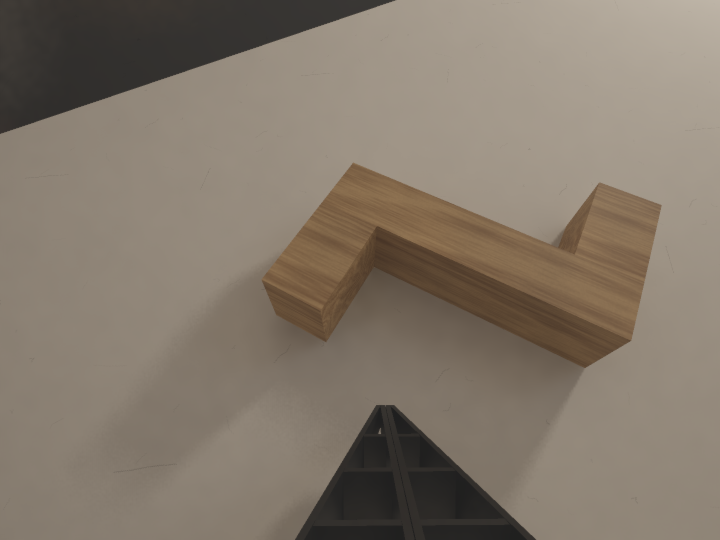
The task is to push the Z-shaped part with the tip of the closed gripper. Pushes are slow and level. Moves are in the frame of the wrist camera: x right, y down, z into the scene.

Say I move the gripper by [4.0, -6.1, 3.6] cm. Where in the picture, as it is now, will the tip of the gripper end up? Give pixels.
[472, 245]

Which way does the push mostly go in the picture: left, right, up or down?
up

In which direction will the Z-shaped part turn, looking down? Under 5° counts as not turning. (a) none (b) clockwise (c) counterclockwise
a
